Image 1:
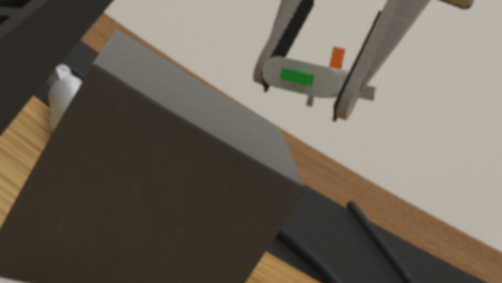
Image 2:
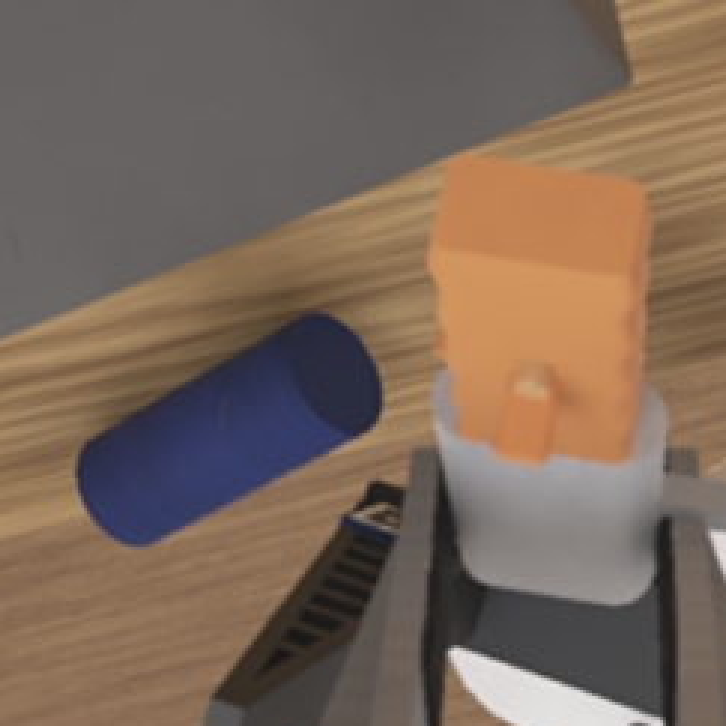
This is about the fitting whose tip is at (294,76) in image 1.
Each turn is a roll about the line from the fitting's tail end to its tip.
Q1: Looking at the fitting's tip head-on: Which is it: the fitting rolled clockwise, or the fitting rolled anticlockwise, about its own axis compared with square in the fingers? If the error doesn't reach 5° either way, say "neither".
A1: anticlockwise

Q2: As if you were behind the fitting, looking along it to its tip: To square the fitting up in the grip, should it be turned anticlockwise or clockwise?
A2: anticlockwise

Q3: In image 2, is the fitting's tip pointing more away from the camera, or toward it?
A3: away

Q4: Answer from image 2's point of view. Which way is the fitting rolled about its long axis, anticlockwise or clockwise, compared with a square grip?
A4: clockwise
